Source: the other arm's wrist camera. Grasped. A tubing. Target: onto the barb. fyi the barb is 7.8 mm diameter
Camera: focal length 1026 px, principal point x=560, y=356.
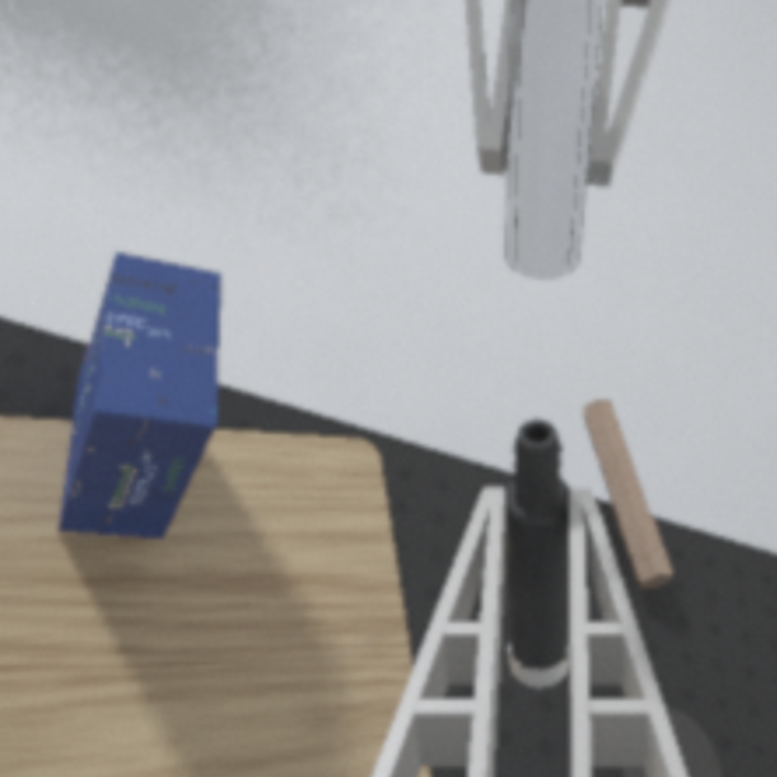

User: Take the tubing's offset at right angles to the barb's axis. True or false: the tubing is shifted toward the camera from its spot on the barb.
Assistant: False
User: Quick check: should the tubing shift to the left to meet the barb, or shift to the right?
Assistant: It should shift to the left.
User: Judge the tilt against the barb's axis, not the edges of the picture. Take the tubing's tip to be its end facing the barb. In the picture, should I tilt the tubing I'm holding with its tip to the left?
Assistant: No
